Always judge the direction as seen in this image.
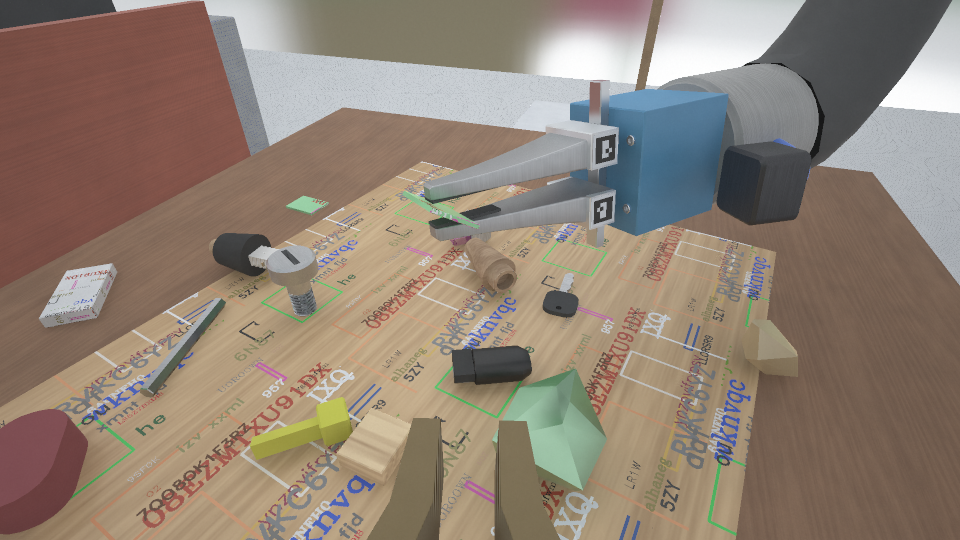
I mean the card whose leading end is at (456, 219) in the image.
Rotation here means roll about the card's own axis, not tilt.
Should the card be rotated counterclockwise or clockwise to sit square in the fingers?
Counterclockwise
